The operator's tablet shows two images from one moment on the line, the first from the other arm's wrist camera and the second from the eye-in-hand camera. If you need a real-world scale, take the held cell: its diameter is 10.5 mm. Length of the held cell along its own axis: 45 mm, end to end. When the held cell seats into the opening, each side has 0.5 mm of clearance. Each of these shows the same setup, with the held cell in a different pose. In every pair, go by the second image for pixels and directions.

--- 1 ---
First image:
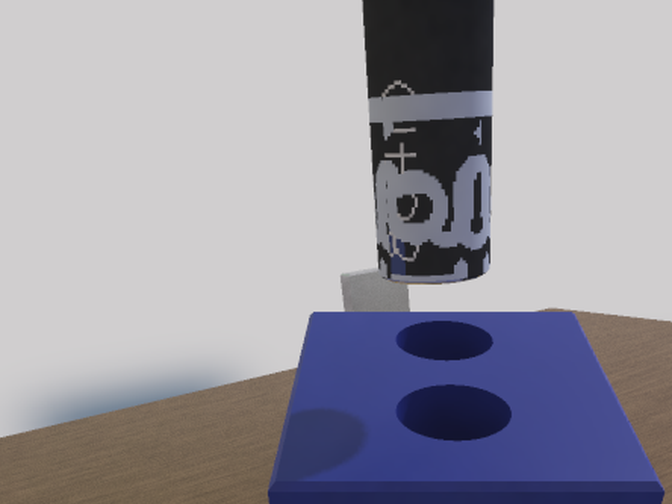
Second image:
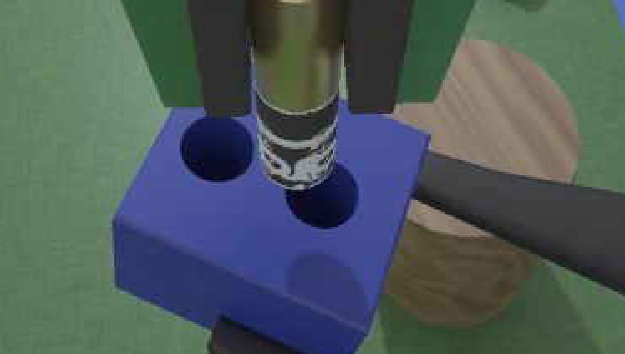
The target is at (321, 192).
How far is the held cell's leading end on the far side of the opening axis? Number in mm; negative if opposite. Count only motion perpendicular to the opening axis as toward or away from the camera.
-1.9

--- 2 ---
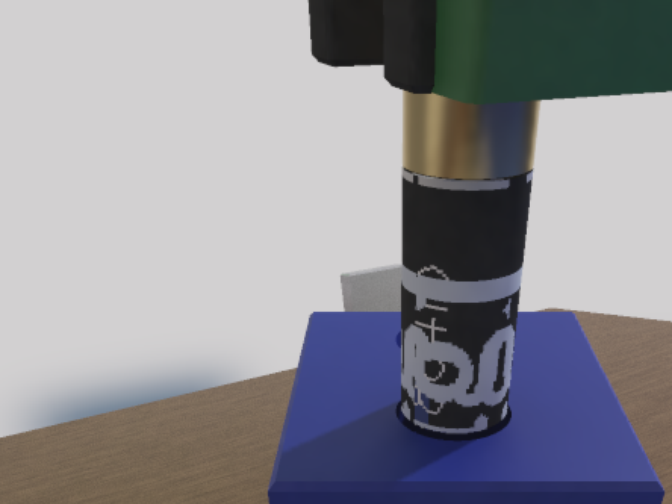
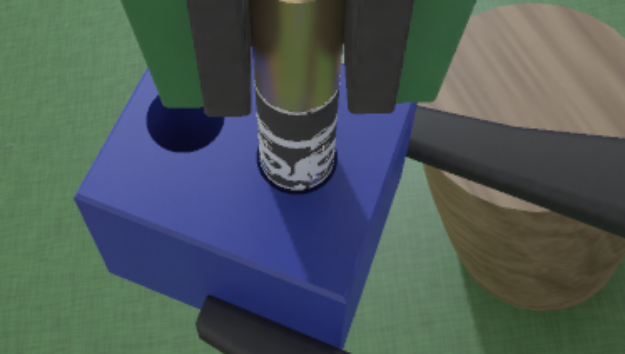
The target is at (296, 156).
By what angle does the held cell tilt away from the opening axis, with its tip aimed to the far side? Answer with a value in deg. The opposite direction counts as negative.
0
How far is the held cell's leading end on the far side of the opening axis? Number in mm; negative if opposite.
0.0

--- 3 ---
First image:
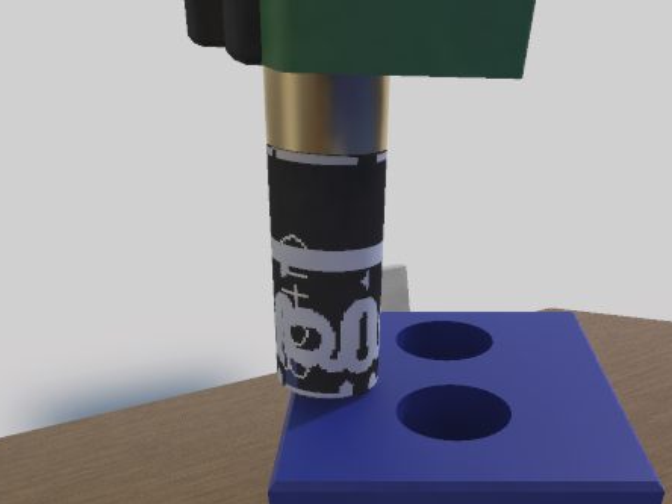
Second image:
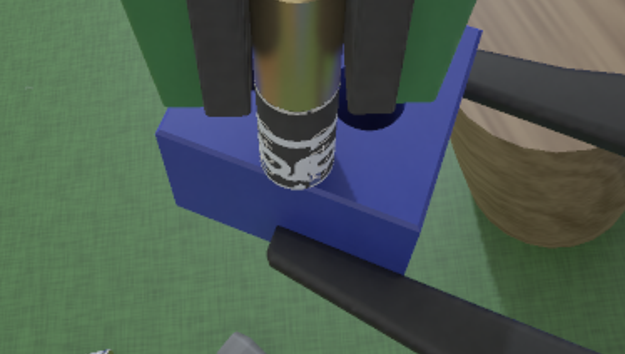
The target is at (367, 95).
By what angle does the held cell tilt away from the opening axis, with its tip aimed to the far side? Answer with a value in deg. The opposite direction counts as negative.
-3
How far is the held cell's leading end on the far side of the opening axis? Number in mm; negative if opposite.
-11.0

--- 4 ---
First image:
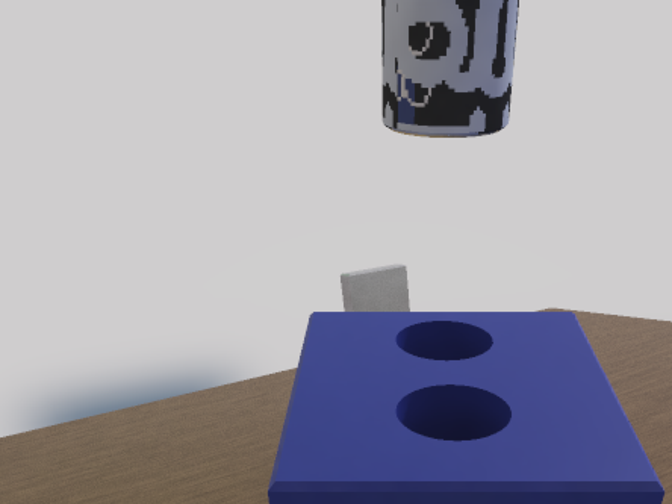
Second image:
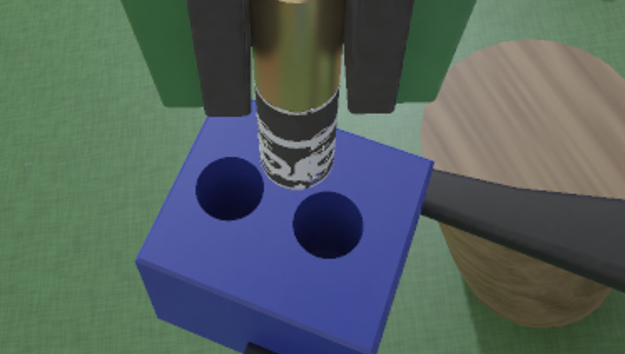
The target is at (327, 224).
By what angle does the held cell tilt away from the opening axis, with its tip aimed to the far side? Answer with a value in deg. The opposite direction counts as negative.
0
